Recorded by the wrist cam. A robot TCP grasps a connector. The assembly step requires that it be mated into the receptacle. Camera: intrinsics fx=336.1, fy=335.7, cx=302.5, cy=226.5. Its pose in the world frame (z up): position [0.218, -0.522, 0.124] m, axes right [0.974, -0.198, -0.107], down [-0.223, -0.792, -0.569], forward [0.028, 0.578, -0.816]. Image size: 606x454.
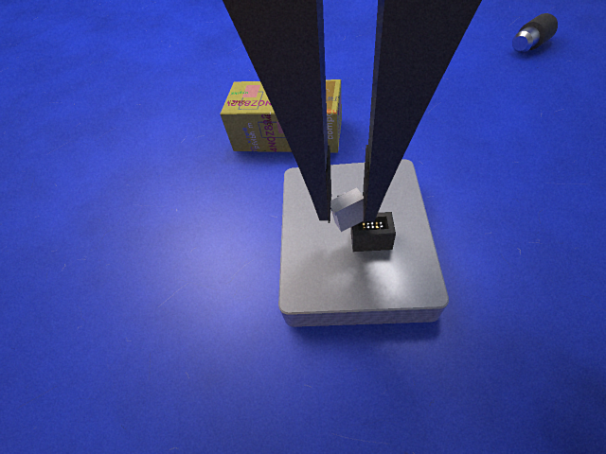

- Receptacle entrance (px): (372, 223)
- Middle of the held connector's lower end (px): (350, 221)
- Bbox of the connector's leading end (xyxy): [334, 210, 366, 232]
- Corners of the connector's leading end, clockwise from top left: (334, 222), (359, 210), (366, 219), (341, 232)
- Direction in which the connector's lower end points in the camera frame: [0.23, 0.56, 0.79]
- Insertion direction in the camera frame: [0.11, 0.57, 0.82]
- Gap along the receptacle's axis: 1.3 mm
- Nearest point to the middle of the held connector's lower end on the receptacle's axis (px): (373, 221)
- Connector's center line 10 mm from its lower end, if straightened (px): (350, 208)
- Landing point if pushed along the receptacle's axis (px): (350, 222)
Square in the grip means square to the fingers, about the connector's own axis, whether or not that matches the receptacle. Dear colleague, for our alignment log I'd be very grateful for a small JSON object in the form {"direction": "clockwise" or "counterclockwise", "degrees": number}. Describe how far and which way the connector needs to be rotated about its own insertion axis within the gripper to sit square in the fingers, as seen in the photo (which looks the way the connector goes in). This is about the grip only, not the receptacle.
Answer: {"direction": "clockwise", "degrees": 28.2}
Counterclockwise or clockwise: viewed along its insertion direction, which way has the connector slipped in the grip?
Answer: It has slipped counterclockwise in the grip.
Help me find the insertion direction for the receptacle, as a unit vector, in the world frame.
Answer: [0.00, 0.00, -1.00]
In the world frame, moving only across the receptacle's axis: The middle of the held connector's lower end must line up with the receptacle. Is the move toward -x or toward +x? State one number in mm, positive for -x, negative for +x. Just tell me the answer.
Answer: -9.9
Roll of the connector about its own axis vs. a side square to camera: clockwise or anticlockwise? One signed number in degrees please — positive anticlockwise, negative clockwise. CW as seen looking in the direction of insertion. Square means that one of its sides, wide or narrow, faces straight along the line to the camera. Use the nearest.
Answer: 18.2
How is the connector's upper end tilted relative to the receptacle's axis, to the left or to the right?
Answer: Left
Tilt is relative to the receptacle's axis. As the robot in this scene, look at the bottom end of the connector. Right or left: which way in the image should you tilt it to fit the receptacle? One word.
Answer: left
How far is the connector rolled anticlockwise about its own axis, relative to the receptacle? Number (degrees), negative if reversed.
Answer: 23.3
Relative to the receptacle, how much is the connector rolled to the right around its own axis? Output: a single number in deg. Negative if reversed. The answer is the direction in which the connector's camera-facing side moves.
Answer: 23.3
